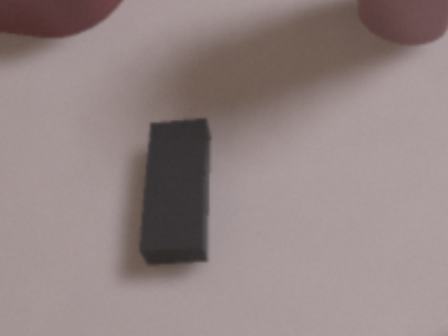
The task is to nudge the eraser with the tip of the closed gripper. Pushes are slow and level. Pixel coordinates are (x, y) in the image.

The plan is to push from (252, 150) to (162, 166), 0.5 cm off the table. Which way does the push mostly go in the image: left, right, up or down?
left

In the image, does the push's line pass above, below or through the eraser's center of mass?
Above it

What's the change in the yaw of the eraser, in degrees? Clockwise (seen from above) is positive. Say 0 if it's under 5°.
-43
